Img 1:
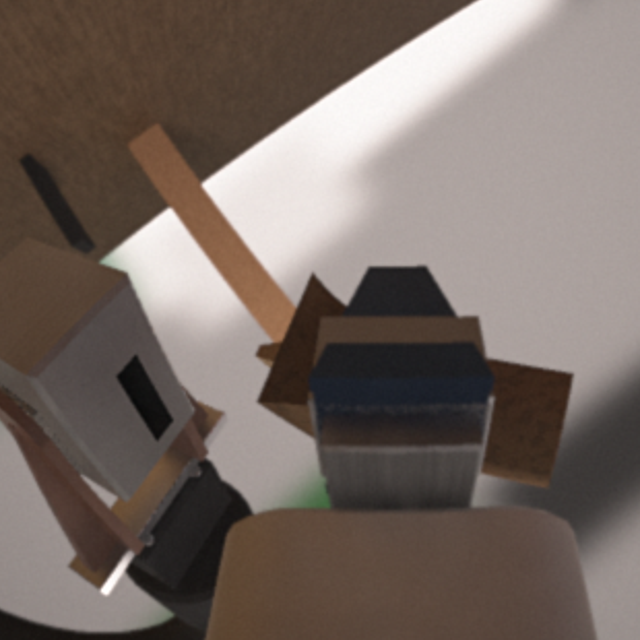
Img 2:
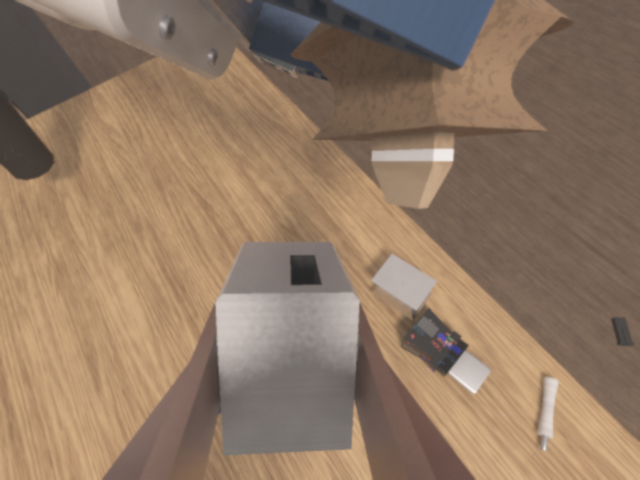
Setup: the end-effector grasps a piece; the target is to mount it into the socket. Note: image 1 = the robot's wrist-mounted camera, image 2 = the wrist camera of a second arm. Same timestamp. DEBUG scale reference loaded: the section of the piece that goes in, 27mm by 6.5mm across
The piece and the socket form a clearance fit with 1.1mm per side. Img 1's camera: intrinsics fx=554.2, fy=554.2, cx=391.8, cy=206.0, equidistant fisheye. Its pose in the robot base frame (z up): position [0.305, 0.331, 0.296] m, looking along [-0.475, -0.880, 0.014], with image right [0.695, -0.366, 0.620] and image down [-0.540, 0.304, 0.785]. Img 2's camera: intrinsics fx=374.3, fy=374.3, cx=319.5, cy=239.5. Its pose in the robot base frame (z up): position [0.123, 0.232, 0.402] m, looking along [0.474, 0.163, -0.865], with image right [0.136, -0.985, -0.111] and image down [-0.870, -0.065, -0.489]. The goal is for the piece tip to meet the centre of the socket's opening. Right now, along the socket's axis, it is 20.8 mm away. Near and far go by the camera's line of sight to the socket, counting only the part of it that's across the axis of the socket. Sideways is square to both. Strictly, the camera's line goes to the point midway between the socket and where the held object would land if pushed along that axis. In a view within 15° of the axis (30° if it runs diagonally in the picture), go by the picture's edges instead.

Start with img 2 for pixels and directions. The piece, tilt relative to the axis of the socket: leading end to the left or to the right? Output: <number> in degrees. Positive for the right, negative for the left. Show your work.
Leading end at [406, 205]
30 mm back along its center line: [411, 96]
If it were straight, that would be at [415, 96]
The difference has a component of 3.2 px to the left
At about 3.72 px/mm, that's 3.2 / 3.72 = 0.9 mm
Its rear end leans asin(0.9 / 30) = 2° that way, so its leading end points to the right
=> 2
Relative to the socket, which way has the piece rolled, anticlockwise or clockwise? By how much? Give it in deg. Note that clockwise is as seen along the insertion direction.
22 deg anticlockwise
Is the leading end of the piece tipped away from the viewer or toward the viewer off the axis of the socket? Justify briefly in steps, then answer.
If it were straight, the piece would be seen about 81° from end-on
It's seen about 83° from end-on
Its rear end leans 83 - 81 = 2° away from the viewer, so its leading end points toward the viewer
=> toward
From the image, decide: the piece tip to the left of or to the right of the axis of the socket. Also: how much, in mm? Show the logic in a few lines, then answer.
Leading end at [406, 205], socket at [304, 268]
Gap along the axis ≈ 20.8 mm
Pushed straight in, it lands at [400, 273]
Its miss has a component of 96.7 px to the right
Scale that way ≈ 3.25 px/mm
Offset = 96.7 / 3.25 = 29.8 mm
=> 29.8 mm right
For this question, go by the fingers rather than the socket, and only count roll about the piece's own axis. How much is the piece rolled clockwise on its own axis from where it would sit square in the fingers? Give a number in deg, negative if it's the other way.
-28
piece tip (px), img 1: [268, 359]
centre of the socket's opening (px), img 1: [146, 400]
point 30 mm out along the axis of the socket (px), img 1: [236, 439]
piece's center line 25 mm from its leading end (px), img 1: [346, 382]
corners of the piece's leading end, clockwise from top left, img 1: [259, 344], [280, 363], [276, 373], [254, 355]
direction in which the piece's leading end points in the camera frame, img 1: [-0.92, -0.12, 0.38]
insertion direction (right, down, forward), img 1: [-0.93, -0.14, 0.34]
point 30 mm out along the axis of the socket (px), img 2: [305, 170]
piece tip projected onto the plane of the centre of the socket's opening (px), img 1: [210, 340]
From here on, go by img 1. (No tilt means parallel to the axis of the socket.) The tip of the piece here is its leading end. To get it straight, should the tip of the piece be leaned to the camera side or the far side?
Lean it 3° to the camera side.
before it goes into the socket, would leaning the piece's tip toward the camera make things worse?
no
